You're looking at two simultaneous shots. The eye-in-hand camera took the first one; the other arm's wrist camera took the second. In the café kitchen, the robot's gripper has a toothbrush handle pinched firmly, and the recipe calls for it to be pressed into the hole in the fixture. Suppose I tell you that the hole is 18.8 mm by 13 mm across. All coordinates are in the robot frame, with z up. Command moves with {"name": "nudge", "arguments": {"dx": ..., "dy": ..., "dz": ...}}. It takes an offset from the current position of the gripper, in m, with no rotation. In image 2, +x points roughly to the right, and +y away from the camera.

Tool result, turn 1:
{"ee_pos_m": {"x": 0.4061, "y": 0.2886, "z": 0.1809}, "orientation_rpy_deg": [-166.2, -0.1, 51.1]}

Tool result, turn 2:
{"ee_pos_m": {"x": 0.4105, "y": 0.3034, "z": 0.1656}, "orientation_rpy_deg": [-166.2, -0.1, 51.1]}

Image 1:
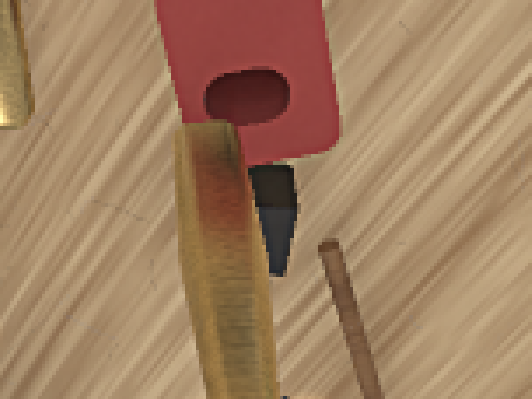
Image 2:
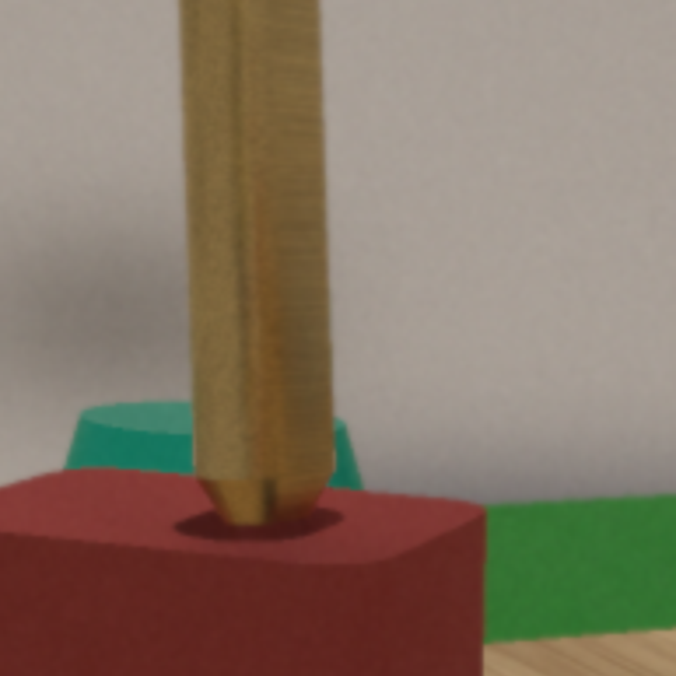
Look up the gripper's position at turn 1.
{"x": 0.4061, "y": 0.2886, "z": 0.1809}

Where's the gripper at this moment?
{"x": 0.4105, "y": 0.3034, "z": 0.1656}

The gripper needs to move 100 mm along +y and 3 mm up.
{"name": "nudge", "arguments": {"dx": 0.0000, "dy": 0.1000, "dz": 0.0030}}
